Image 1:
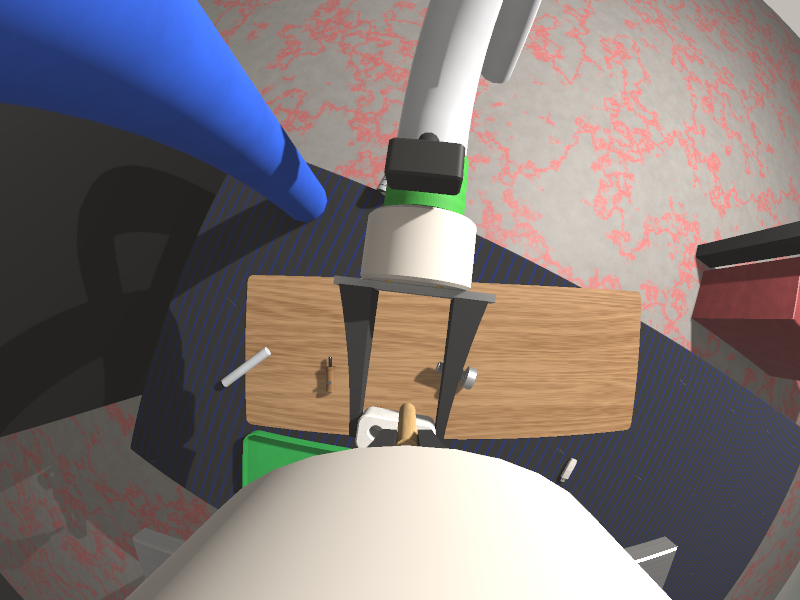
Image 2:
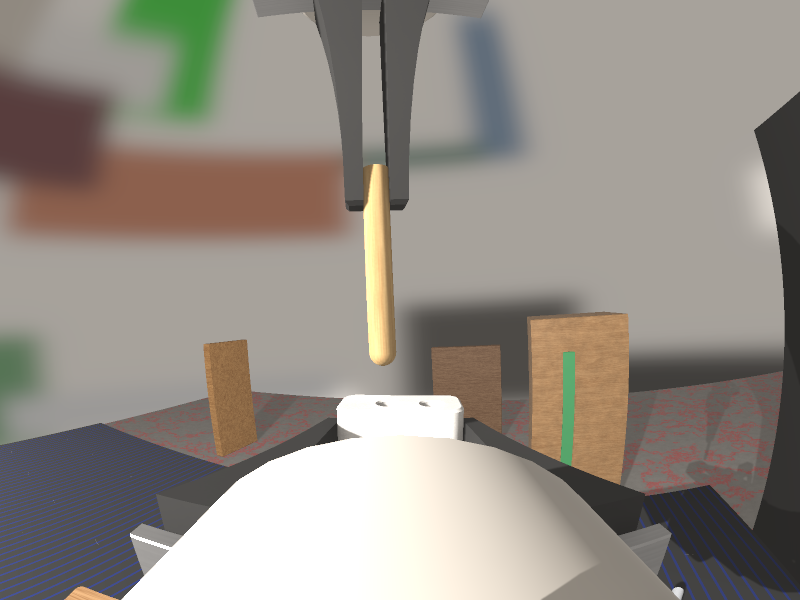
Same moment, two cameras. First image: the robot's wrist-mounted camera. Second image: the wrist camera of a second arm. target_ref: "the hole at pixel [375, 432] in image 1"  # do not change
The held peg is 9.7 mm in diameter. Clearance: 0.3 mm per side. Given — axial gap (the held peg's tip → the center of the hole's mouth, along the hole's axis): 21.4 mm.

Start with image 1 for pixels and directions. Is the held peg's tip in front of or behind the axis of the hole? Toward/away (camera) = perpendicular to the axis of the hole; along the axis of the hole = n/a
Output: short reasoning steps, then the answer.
Image 1: tip at (407, 408), hole at (375, 432)
Image 2: tip at (383, 365), hole at (432, 403)
Let g be the gap along the axis, d the offset away from image 1's camera, and s the offset to the right in image 1
s ≈ 14.7 mm
In image 1 it looks -21.8 mm out along the axis: 0.33 g + 0.94 d - 0.08 s = -21.8
In image 2 it looks 13.4 mm out along the axis: 0.97 g + 0.26 d + 0.03 s = 13.4
Solving: g = 21.2 mm, d = -29.4 mm
So: in front
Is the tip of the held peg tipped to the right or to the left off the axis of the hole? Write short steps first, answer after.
Tip at (407, 408)
50 mm back along its center line: (407, 433)
If it were straight, that would be at (402, 433)
The difference has a component of 4.2 px to the right
At about 2.03 px/mm, that's 4.2 / 2.03 = 2.1 mm
Its tail end leans asin(2.1 / 50) = 2° that way, so its tip points to the left
So: left
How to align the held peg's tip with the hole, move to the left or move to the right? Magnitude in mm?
left, 14.7 mm
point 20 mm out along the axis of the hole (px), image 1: (371, 442)
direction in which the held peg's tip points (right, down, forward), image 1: [0.02, 0.05, 1.00]
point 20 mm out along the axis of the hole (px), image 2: (432, 358)
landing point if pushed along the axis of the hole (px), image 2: (383, 421)
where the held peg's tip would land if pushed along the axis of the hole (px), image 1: (408, 401)
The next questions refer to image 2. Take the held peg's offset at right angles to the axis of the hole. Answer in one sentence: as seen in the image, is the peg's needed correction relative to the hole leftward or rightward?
Its needed correction is rightward.
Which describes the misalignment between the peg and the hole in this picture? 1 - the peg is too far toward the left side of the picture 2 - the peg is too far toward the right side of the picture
1
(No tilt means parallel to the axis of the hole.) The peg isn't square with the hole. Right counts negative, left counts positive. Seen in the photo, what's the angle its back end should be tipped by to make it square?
-2°
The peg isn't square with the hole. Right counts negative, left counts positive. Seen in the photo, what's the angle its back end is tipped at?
2°
